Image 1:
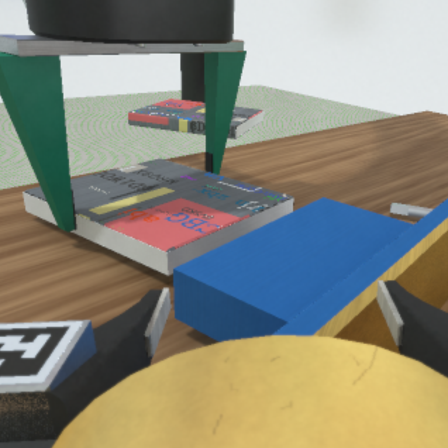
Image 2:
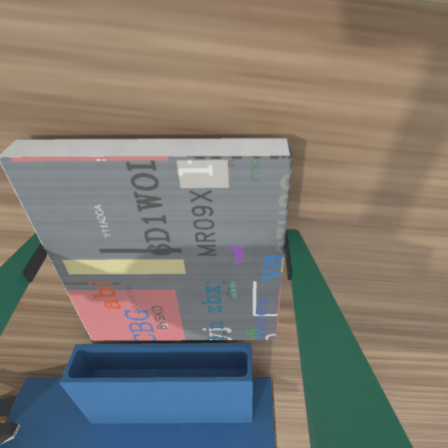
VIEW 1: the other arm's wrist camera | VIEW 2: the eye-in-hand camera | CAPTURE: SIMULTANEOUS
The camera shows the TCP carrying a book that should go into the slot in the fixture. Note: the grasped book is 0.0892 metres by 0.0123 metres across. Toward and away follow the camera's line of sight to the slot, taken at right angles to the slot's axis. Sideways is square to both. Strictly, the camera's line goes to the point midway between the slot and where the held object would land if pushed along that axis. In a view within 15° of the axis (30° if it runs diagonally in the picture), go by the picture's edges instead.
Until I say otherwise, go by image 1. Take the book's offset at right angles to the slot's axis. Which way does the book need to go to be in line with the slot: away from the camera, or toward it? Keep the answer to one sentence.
It needs to go toward the camera.
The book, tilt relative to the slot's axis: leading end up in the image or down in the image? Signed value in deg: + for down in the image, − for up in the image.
-1
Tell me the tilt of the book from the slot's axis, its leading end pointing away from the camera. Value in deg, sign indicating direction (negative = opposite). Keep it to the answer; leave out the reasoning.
-1
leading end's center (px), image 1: (240, 230)
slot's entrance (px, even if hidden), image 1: (260, 247)
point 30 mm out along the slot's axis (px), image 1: (207, 226)
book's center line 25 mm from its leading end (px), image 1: (201, 217)
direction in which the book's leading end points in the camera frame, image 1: [0.83, 0.27, -0.49]
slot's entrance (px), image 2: (159, 361)
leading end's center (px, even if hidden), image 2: (185, 328)
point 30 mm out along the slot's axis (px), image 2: (149, 332)
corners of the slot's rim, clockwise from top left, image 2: (77, 347), (247, 346), (247, 376), (65, 378)
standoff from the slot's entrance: 23.8 mm
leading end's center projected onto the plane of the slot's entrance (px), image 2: (190, 351)
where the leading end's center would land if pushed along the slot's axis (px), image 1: (281, 246)
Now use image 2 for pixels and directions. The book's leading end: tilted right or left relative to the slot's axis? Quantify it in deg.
1° left
